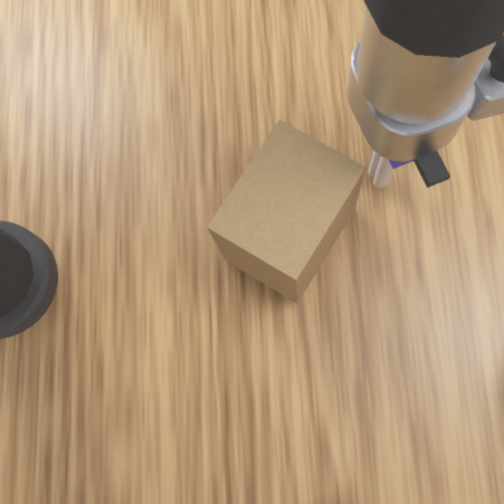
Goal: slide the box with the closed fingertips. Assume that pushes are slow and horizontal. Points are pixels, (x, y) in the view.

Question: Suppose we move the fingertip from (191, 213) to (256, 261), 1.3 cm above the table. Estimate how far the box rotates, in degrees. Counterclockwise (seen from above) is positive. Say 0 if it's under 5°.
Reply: 36
